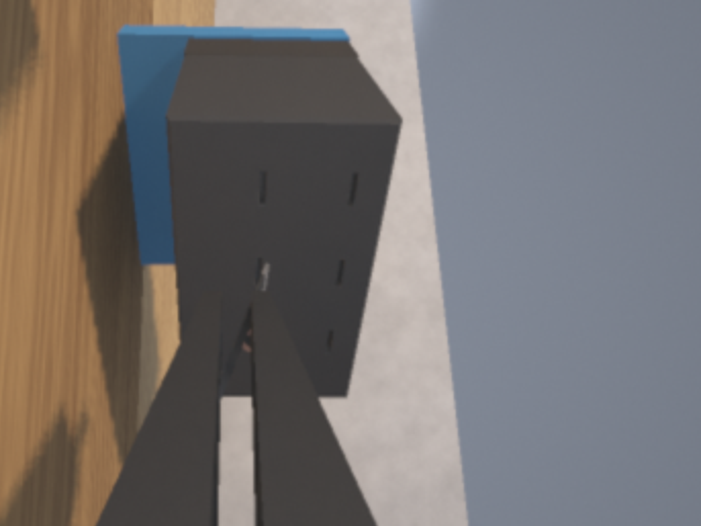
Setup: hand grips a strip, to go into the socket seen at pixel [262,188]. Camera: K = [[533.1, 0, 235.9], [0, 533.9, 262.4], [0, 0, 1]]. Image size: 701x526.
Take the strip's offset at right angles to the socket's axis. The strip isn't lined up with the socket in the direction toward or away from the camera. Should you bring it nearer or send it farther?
Nearer
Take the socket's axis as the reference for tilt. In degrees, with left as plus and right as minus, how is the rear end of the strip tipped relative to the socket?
+16.6°
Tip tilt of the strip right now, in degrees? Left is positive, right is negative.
-16.6°
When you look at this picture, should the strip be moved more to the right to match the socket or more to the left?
right
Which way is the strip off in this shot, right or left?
It's off to the left.
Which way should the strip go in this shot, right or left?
It should go right.
